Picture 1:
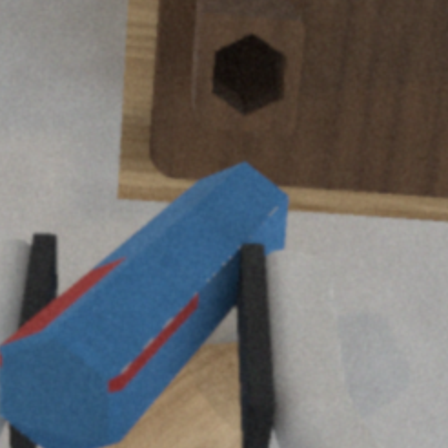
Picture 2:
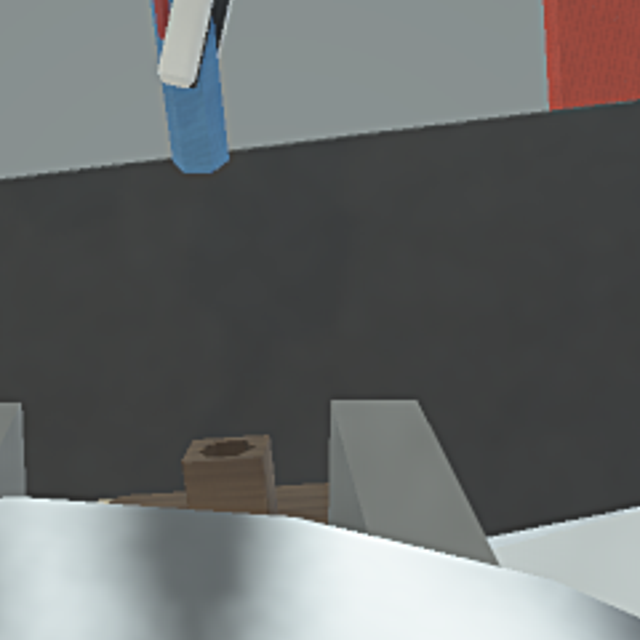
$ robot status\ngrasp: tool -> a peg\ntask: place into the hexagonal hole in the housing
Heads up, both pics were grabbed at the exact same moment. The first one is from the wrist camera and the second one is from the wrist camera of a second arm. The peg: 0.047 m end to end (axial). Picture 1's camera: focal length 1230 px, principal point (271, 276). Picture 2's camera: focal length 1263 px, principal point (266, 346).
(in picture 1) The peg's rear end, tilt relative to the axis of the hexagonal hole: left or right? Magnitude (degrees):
Left, 22°
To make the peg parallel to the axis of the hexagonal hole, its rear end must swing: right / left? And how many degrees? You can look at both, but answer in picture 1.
Right, 22°
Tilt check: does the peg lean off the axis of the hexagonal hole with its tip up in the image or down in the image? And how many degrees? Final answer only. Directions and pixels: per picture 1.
Up, 1°
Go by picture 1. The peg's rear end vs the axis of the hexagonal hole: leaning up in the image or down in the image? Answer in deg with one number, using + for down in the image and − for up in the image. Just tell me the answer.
1
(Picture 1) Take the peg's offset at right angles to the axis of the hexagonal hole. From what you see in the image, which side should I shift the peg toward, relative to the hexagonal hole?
The right
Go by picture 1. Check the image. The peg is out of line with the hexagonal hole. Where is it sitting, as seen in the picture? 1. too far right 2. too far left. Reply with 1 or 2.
2
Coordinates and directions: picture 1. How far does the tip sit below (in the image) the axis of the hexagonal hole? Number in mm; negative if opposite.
2.2
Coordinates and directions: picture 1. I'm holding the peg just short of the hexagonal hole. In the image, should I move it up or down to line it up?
up
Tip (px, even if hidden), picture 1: (243, 211)
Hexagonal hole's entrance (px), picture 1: (248, 75)
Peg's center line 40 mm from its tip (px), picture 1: (93, 360)
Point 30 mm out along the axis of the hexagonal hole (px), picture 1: (261, 118)
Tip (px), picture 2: (201, 163)
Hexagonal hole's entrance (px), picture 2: (226, 448)
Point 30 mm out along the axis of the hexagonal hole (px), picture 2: (211, 321)
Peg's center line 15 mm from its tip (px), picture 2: (193, 98)
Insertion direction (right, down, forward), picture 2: [0.10, 0.97, 0.22]
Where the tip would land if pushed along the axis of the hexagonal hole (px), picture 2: (235, 453)
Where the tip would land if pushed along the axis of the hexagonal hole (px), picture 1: (220, 88)
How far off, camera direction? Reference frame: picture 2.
4.8 mm too close to the camera.
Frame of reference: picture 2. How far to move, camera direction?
4.8 mm away from the camera.
